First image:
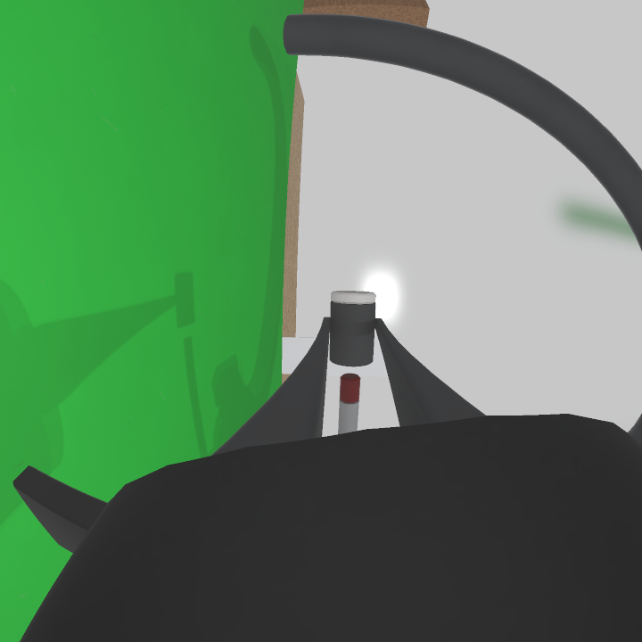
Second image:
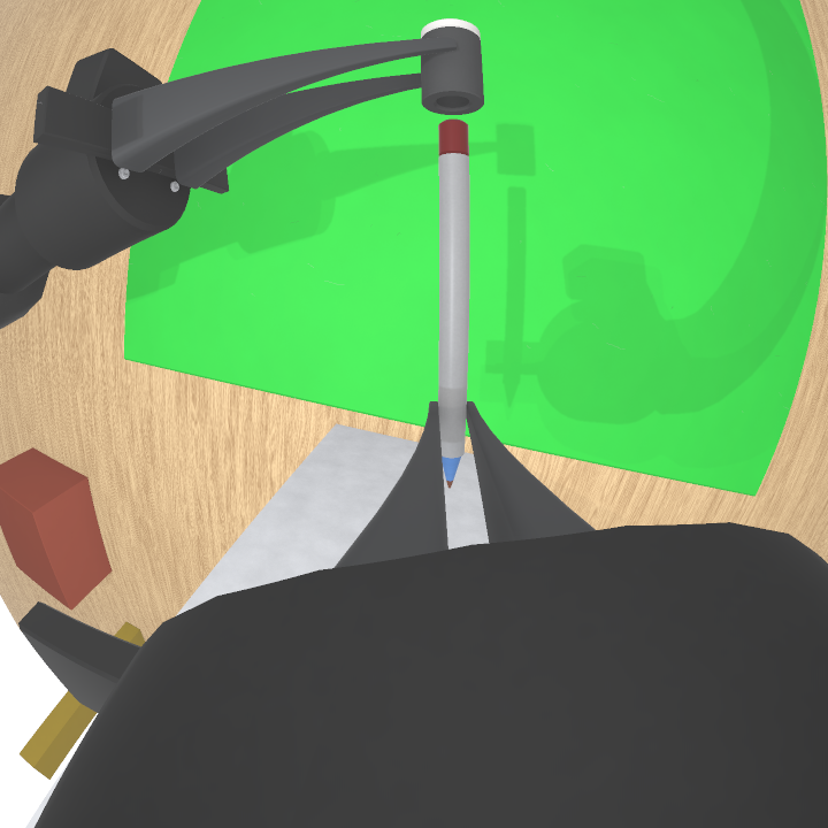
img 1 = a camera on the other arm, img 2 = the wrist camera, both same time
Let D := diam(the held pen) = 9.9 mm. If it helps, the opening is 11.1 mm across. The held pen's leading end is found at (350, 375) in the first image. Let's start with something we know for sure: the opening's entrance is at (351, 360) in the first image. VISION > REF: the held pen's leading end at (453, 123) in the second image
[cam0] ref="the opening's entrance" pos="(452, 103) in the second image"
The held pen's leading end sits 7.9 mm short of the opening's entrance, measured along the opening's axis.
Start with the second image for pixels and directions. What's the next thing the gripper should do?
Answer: It's lined up and straight, so push it straight in.
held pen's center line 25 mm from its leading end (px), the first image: (348, 421)
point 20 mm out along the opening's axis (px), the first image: (349, 398)
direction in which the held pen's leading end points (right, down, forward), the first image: [0.02, -0.99, -0.16]
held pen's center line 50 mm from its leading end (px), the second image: (454, 264)
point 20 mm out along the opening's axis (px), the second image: (453, 155)
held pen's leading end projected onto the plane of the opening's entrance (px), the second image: (452, 103)
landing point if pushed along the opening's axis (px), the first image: (351, 360)
